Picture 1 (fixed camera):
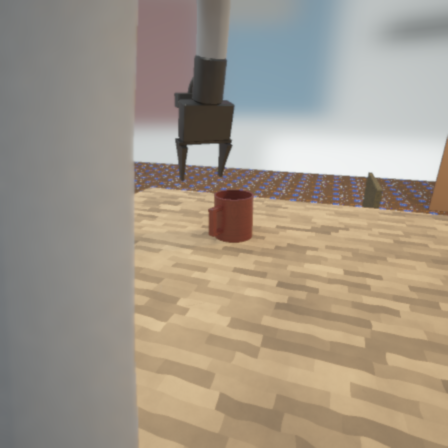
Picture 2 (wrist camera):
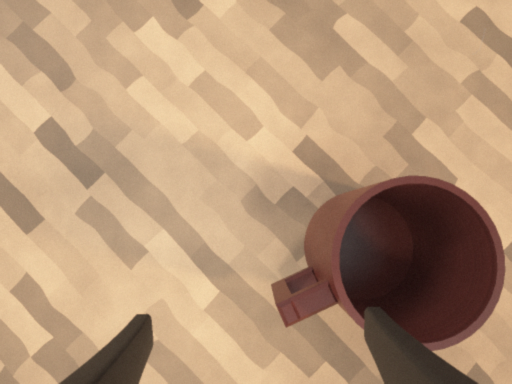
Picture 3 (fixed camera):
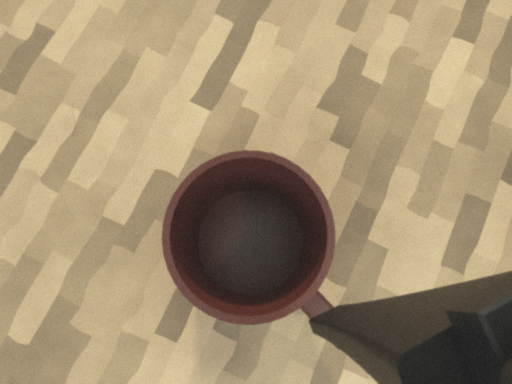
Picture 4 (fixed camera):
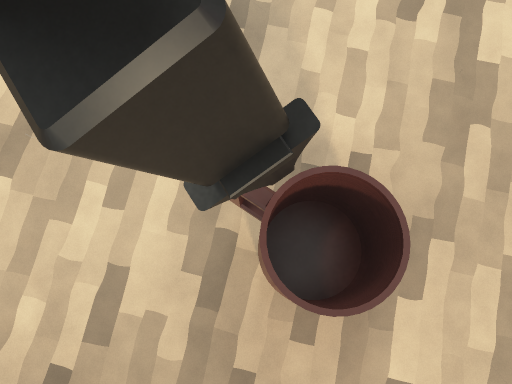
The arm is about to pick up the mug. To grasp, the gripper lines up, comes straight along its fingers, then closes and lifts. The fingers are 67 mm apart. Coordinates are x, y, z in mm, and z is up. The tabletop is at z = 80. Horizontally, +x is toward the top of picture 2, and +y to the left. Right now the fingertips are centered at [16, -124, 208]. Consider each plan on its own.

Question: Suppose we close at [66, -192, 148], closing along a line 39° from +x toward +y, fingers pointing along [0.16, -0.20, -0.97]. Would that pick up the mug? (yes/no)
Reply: yes

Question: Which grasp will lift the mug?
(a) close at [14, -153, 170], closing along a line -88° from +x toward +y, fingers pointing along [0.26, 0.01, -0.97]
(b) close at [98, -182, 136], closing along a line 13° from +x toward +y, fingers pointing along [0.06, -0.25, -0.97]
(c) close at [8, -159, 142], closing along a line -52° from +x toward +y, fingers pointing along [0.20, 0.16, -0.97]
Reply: (c)

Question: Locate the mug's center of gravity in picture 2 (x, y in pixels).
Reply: [369, 255]

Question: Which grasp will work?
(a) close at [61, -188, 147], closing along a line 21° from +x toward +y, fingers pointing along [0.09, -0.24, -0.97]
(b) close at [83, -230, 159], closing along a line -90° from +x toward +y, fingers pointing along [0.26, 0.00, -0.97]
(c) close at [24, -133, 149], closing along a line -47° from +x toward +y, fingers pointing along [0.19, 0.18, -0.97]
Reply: (a)

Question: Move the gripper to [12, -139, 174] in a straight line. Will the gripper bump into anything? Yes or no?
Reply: No
